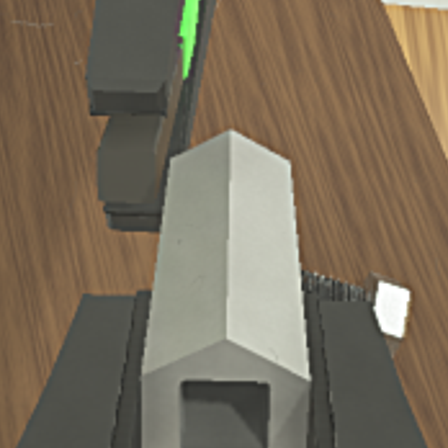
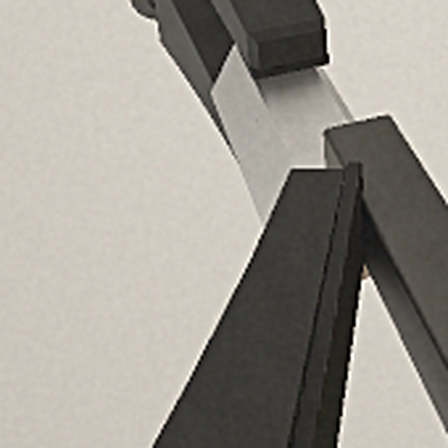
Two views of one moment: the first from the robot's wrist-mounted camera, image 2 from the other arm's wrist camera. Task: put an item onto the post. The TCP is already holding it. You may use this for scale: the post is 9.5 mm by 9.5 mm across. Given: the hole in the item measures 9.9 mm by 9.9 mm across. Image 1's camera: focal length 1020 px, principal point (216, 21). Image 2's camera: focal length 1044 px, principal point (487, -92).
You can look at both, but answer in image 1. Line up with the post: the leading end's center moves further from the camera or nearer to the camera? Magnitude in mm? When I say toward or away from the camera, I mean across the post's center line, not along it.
4 mm further
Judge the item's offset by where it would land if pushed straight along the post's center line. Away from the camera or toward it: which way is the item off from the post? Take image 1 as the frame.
toward
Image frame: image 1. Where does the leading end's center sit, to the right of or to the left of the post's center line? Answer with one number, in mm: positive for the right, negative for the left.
16
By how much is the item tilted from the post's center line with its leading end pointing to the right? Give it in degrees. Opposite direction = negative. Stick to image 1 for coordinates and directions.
-2
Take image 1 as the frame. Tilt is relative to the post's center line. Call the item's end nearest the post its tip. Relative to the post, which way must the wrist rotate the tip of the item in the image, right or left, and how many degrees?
Right, 2 degrees
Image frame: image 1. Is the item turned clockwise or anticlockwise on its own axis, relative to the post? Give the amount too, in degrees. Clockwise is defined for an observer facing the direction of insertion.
0°
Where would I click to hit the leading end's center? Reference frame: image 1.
(229, 189)
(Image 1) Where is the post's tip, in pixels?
(126, 176)
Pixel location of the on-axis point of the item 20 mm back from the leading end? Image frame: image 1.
(227, 264)
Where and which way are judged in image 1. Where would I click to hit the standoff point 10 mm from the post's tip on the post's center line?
(116, 209)
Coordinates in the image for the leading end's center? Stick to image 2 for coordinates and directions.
(345, 233)
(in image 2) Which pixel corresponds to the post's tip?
(359, 151)
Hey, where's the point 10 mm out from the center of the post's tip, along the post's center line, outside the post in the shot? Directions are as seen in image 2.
(337, 113)
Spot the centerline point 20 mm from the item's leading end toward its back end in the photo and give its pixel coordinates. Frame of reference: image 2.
(309, 162)
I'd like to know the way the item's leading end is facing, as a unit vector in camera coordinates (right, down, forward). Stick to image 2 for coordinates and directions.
[0.41, 0.31, -0.86]
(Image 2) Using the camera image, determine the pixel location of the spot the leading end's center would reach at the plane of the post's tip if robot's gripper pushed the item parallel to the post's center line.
(355, 253)
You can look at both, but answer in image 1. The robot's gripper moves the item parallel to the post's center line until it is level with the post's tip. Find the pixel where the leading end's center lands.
(231, 174)
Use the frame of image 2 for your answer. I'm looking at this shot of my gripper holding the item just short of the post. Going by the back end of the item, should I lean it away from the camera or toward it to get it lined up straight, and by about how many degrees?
Toward the camera, 2°
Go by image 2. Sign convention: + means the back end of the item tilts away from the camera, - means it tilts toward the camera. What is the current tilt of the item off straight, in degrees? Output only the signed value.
+2
